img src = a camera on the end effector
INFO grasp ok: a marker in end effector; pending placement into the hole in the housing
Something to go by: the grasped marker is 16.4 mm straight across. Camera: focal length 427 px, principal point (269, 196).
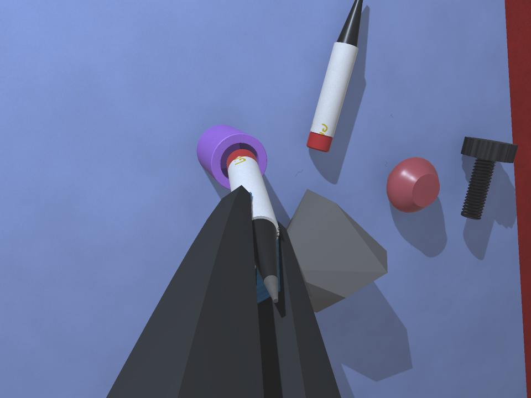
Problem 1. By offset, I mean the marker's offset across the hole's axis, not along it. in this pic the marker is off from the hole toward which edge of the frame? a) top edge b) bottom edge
a

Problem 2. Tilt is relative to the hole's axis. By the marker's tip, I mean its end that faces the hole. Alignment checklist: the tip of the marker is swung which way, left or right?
right

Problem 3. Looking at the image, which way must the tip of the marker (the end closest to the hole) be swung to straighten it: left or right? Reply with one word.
left

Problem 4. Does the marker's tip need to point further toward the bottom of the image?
Yes

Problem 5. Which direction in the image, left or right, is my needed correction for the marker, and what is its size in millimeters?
Right, 2.8 mm

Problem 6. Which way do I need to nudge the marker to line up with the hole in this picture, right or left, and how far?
Right, 2.8 mm
